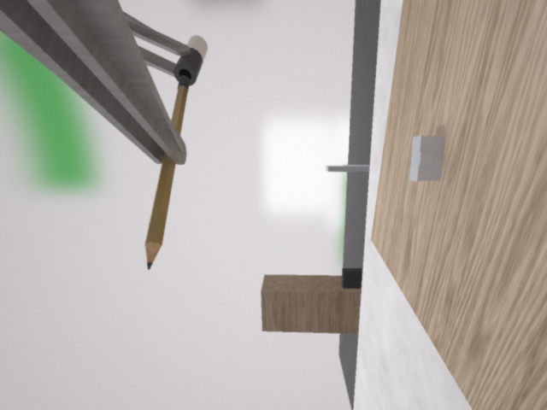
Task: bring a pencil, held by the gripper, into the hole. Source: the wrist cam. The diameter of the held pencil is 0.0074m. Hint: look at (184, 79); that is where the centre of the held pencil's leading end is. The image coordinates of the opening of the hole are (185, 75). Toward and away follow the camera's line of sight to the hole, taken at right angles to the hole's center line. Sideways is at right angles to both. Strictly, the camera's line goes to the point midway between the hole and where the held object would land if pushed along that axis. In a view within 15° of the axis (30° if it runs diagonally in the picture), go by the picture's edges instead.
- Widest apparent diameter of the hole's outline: 14 px
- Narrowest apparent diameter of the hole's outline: 11 px
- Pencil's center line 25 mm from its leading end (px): (181, 98)
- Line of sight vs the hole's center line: 30 degrees
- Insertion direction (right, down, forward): [0.00, -0.80, 0.60]
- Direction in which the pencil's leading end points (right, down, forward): [-0.12, -0.81, 0.58]
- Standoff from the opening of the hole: 18.5 mm
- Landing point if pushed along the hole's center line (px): (189, 68)
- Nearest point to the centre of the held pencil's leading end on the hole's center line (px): (179, 86)
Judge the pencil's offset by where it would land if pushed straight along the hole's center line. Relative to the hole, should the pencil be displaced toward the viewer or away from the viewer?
Away from the viewer
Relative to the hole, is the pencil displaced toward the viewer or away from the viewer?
Toward the viewer
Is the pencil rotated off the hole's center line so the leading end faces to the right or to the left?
Left
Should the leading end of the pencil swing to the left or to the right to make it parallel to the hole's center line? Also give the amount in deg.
6 degrees right
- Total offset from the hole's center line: 7.5 mm
